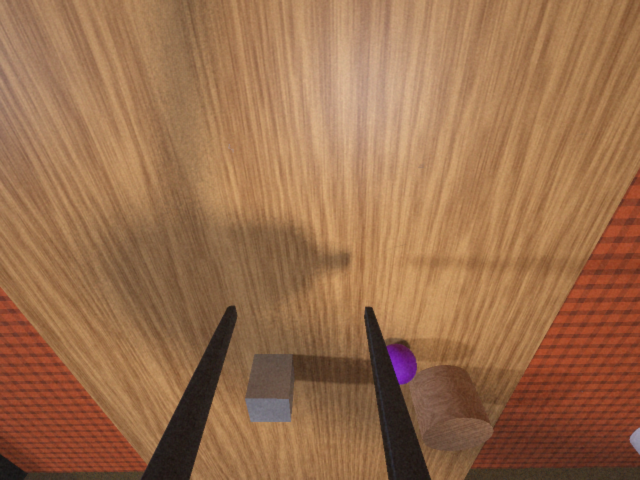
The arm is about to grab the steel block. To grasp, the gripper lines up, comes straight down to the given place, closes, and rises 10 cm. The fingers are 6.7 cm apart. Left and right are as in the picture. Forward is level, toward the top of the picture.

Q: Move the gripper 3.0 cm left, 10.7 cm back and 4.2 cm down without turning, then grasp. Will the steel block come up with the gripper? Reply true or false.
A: true

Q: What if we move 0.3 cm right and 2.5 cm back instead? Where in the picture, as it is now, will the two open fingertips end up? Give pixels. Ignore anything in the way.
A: (247, 342) and (365, 342)

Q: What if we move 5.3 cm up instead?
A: (203, 414) and (381, 415)

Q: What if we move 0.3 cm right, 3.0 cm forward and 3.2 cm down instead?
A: (246, 229) and (367, 230)

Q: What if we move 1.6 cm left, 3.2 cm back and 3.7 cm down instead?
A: (232, 302) and (330, 303)
